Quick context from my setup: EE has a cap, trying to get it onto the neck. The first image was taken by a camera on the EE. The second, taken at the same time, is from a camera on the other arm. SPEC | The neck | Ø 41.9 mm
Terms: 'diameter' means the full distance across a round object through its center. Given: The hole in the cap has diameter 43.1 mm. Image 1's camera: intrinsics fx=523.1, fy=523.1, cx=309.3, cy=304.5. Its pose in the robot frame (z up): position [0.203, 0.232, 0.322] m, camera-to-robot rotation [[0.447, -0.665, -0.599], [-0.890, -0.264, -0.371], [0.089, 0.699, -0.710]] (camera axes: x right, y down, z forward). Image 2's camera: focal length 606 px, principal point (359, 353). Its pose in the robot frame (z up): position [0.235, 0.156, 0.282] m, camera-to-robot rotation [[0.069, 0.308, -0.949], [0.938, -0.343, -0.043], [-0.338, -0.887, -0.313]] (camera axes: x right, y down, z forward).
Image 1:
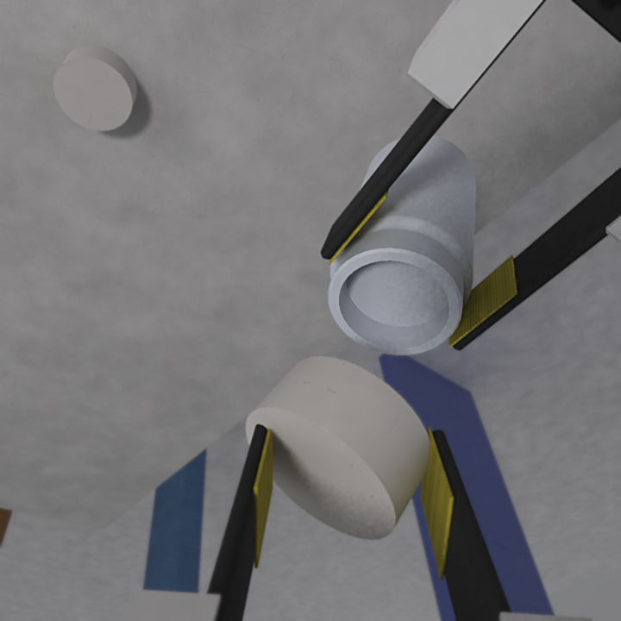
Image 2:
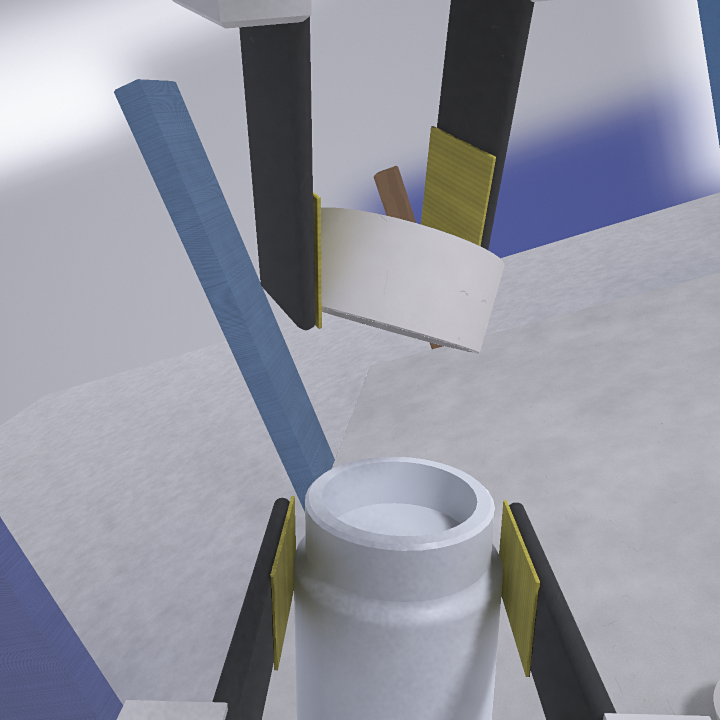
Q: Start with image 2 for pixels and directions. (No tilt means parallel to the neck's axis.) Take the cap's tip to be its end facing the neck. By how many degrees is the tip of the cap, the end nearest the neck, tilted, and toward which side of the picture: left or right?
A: 14° to the left

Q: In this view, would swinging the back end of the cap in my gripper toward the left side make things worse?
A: No

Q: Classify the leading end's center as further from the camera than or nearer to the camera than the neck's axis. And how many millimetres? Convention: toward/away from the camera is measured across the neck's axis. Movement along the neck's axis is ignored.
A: 14.5 mm further

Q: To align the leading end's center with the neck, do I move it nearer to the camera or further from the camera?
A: nearer

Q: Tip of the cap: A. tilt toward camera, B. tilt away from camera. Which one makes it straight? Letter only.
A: B

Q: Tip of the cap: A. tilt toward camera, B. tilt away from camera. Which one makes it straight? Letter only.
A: B
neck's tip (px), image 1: (392, 307)
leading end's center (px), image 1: (355, 420)
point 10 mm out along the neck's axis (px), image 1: (388, 327)
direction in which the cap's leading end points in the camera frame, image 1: [0.57, -0.55, 0.61]
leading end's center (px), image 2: (382, 327)
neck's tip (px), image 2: (399, 494)
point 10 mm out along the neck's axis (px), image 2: (400, 452)
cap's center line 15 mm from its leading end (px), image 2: (399, 264)
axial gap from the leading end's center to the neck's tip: 34.9 mm
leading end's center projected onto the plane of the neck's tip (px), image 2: (379, 465)
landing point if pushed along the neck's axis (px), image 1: (375, 339)

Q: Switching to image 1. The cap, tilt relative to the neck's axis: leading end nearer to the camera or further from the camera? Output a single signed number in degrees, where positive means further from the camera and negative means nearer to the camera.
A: -5

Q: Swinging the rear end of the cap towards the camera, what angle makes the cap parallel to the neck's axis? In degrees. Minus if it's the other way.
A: 5
